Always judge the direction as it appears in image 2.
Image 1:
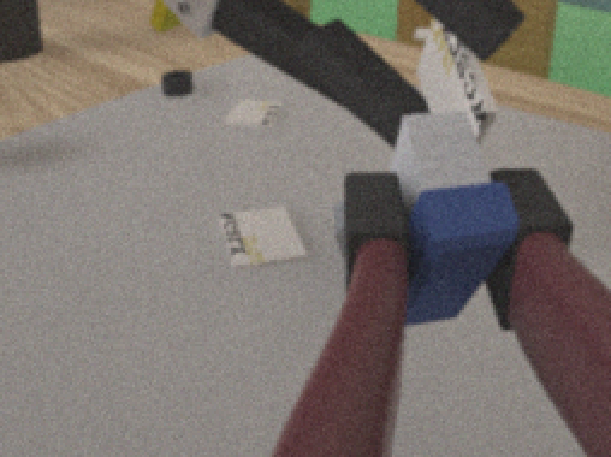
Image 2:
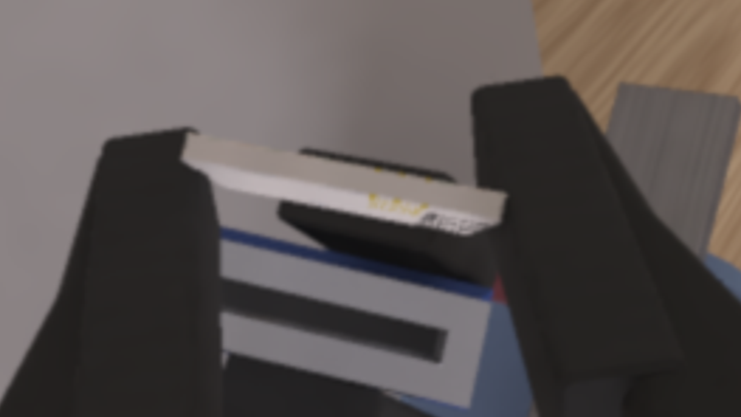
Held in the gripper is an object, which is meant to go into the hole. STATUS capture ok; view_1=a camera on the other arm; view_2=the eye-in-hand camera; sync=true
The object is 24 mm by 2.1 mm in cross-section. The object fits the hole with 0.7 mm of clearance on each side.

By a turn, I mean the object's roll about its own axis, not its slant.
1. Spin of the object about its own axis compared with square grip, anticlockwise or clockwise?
clockwise
